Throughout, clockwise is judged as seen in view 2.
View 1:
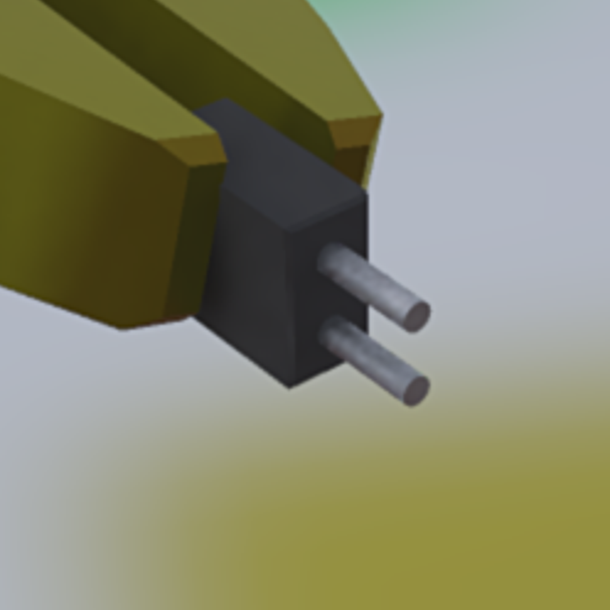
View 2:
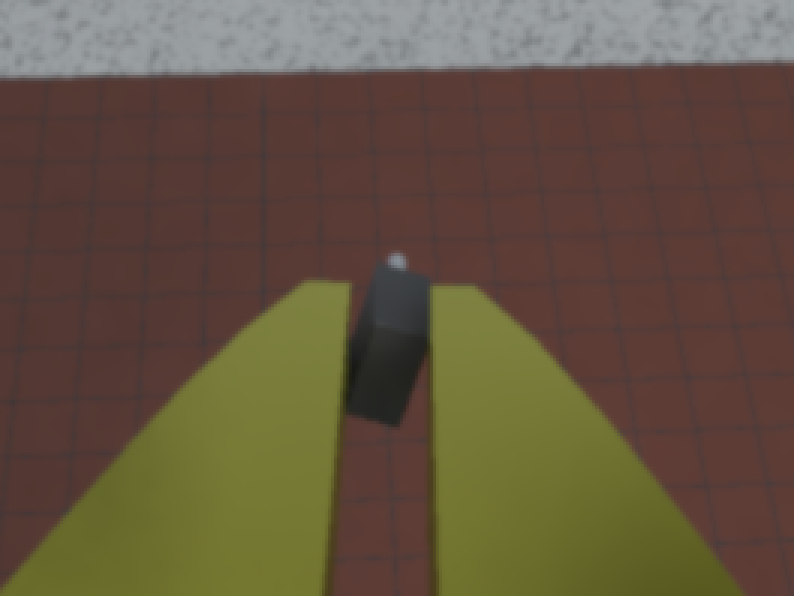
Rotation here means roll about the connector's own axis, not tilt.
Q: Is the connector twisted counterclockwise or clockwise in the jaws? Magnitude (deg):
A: 16° clockwise

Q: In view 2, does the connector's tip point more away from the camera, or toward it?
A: Away
